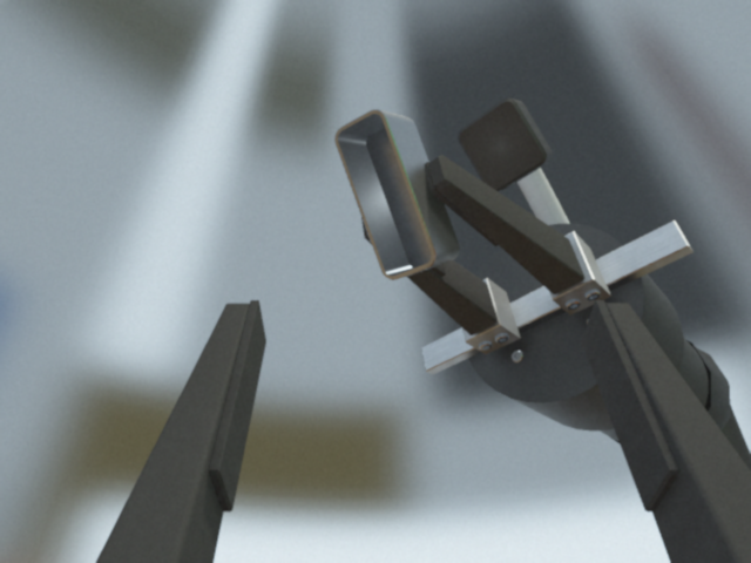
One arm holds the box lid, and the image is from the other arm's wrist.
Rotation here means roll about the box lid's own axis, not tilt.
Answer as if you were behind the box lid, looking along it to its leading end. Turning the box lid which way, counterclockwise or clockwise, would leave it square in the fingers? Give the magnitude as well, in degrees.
9° clockwise
